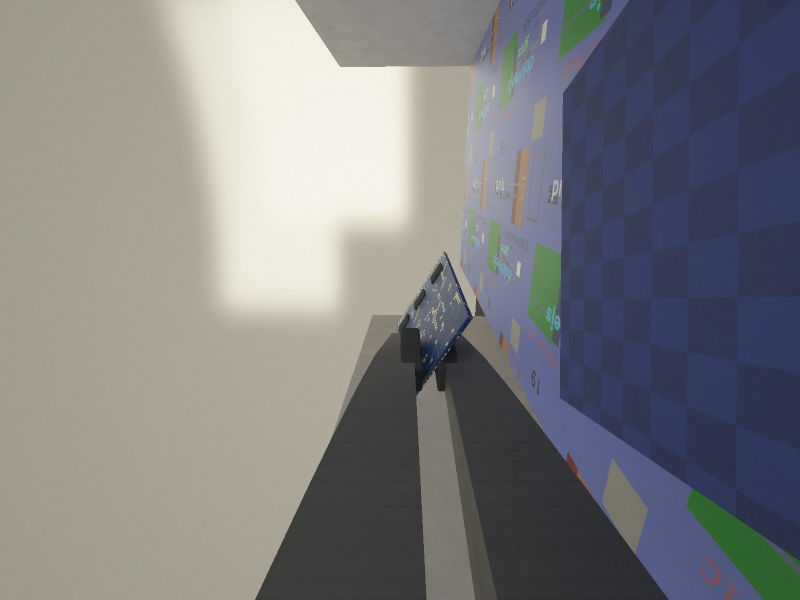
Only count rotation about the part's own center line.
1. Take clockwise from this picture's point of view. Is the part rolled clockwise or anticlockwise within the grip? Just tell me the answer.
clockwise
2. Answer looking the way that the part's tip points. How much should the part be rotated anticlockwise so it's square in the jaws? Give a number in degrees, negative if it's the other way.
30.1
